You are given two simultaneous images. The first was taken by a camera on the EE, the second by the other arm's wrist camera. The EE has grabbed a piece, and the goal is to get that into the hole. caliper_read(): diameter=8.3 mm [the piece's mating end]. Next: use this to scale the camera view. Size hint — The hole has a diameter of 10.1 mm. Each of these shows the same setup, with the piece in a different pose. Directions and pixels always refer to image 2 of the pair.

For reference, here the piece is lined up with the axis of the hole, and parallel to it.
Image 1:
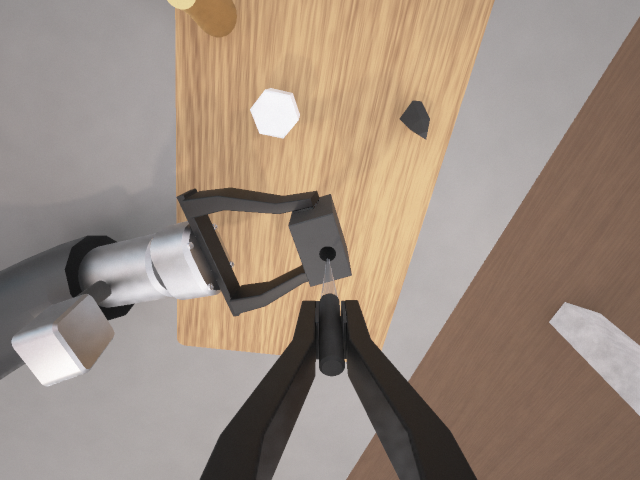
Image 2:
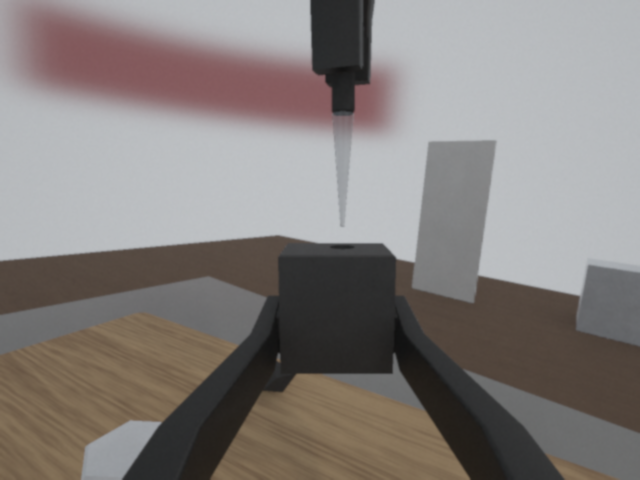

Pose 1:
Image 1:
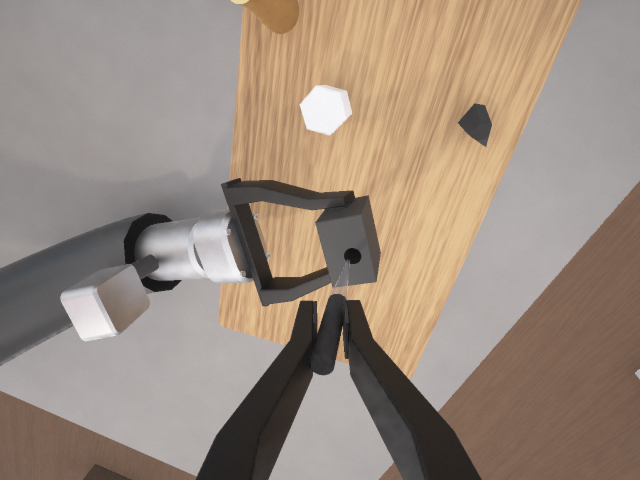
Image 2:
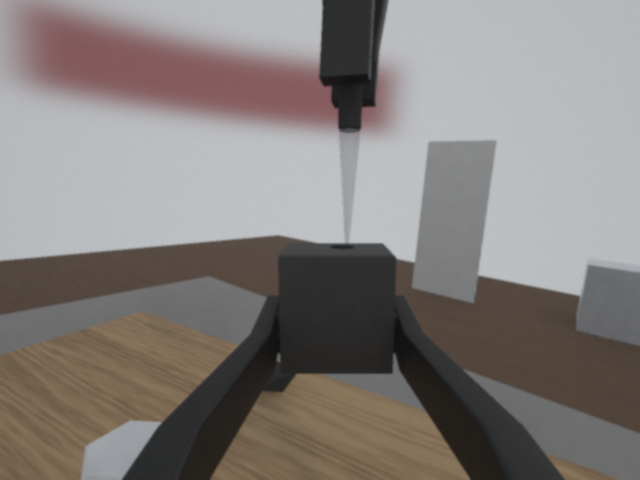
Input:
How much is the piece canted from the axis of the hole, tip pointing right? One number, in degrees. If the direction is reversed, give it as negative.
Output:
-1
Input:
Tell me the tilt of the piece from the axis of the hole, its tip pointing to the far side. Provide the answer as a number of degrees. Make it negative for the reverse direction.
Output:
-2
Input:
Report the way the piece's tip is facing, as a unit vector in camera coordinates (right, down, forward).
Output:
[-0.02, 0.99, 0.11]
